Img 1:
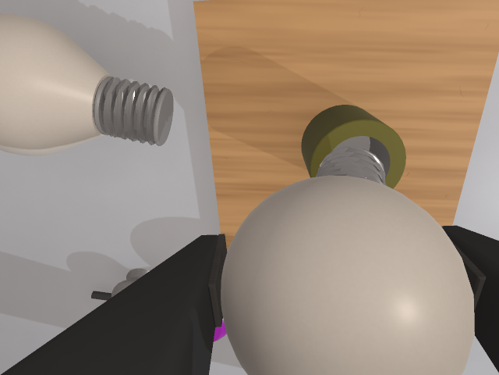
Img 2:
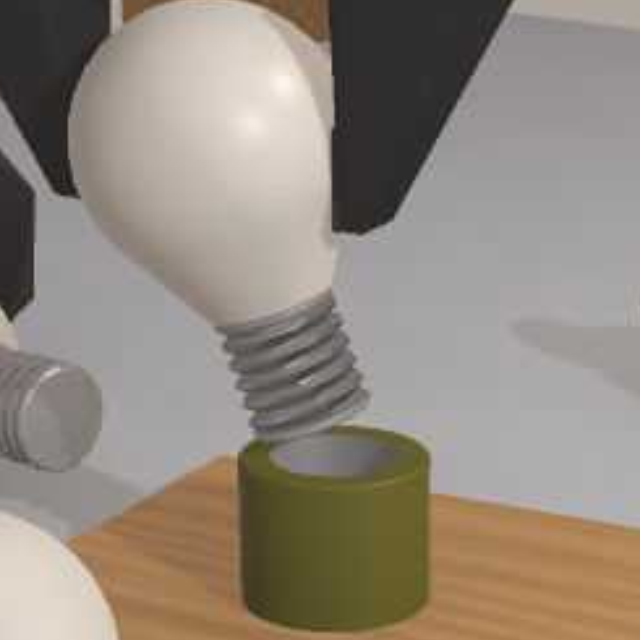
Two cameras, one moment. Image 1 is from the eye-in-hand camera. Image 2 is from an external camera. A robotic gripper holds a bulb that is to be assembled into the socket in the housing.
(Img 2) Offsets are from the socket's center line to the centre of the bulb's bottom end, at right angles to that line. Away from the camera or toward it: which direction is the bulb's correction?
Toward the camera.
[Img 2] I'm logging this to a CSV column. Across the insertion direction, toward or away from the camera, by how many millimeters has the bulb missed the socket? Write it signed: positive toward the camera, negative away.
-2.1
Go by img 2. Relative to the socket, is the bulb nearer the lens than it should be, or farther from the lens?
Farther
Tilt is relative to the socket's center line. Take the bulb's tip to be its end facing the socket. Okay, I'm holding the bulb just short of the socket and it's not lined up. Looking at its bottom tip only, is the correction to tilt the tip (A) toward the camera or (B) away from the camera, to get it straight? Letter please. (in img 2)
B
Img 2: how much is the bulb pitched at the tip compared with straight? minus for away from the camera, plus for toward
+3°
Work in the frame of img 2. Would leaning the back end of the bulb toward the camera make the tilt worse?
No
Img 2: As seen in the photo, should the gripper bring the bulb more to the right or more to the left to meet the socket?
It should bring it more to the right.
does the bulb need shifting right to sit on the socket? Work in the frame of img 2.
yes
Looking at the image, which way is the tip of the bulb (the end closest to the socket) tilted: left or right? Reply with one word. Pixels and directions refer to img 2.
right
